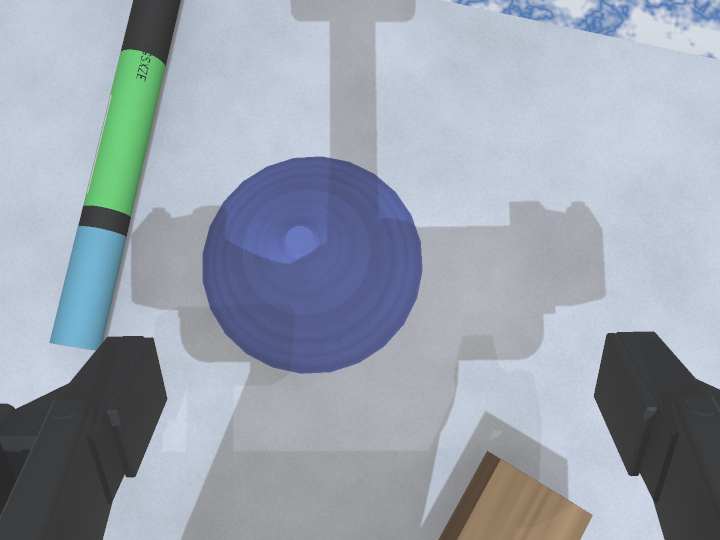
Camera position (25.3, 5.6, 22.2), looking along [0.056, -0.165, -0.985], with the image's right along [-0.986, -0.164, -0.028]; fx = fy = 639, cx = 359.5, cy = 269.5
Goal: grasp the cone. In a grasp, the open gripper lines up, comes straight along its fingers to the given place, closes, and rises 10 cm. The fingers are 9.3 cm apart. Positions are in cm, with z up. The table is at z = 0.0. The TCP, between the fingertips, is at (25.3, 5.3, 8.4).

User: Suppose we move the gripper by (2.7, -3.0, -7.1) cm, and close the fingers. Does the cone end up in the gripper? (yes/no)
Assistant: no
